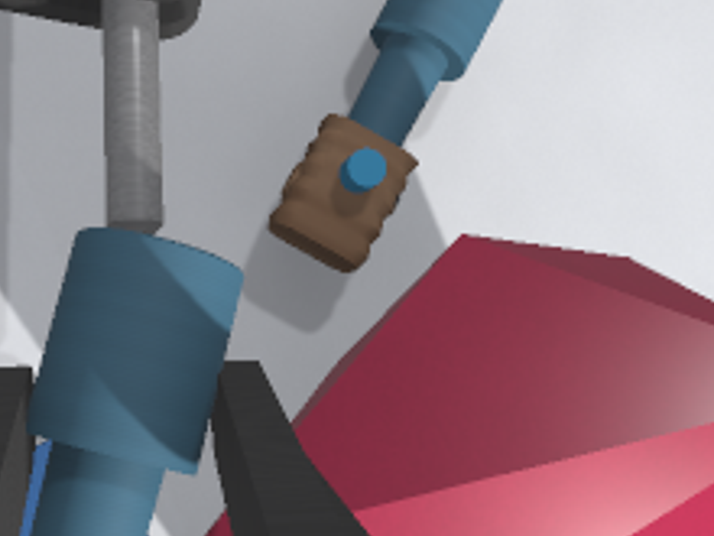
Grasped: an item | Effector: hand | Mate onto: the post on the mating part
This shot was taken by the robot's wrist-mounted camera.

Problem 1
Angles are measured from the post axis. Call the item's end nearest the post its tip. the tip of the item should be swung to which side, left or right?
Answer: left
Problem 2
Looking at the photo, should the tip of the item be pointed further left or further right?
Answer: It should be pointed further left.
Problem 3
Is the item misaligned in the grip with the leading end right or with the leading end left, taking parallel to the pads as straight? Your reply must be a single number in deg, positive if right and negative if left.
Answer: +16
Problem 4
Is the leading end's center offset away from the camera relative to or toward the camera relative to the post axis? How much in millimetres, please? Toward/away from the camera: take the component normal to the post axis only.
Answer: 2.6 mm toward
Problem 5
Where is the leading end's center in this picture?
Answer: [160, 254]
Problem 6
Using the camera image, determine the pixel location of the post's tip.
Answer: [134, 236]
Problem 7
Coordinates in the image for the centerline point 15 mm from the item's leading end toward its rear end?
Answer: [123, 396]
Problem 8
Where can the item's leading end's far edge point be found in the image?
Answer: [159, 269]
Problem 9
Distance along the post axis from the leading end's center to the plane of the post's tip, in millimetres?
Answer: 2.5 mm
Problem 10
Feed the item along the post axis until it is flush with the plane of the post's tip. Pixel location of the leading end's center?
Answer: [159, 230]
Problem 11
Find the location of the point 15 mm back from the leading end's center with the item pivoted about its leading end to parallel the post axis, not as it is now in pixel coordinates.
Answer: [164, 401]
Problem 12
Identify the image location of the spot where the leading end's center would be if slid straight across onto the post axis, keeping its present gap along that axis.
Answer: [135, 259]
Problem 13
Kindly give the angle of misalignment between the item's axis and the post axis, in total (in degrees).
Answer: 16
